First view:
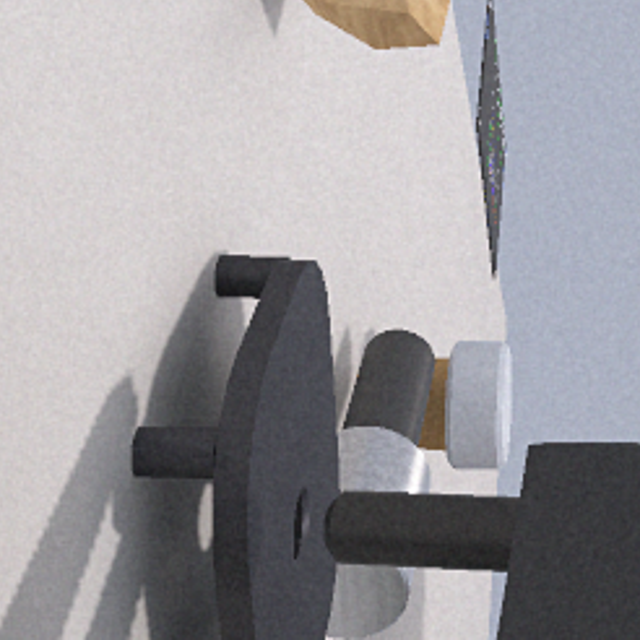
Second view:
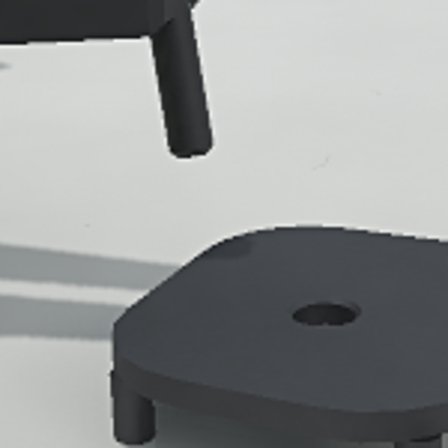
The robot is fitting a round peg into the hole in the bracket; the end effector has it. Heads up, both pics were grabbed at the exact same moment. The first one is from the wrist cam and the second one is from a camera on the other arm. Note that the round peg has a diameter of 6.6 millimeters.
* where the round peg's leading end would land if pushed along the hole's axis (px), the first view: [225, 524]
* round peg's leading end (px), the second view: [192, 155]
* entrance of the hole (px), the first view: [301, 527]
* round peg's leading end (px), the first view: [333, 526]
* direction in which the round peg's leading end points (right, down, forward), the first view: [-0.97, 0.03, 0.24]
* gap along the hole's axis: 9.9 mm
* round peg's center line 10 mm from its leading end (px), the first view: [435, 530]

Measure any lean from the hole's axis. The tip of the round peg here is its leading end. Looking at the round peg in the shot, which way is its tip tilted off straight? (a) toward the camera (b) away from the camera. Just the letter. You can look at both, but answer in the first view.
b
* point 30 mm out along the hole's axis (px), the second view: [318, 68]
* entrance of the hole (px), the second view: [324, 311]
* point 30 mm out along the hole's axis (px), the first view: [565, 531]
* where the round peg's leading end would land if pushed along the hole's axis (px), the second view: [196, 220]

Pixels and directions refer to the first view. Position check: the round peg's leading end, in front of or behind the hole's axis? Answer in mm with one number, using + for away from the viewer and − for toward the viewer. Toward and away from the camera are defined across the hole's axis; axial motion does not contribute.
-37.3
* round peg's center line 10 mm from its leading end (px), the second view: [181, 87]
